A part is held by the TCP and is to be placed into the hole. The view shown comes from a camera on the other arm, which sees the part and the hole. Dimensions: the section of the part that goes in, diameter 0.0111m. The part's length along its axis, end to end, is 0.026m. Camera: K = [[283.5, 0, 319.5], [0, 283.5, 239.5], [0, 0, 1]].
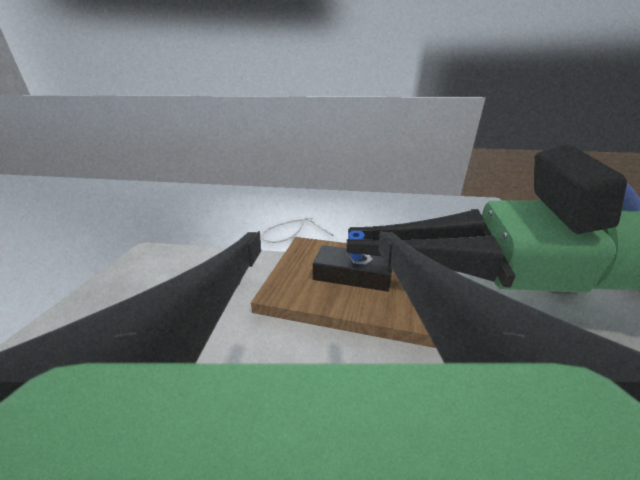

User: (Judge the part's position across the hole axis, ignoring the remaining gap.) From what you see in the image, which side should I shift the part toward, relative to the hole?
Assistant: The right
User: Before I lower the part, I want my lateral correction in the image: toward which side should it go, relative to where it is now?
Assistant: The right.
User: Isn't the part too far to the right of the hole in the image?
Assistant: No
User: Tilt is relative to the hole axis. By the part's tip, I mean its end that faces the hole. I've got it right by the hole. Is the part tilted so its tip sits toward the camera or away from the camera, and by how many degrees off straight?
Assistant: Tip away from the camera, 7°
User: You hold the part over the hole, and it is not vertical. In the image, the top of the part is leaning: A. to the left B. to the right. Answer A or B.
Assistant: A
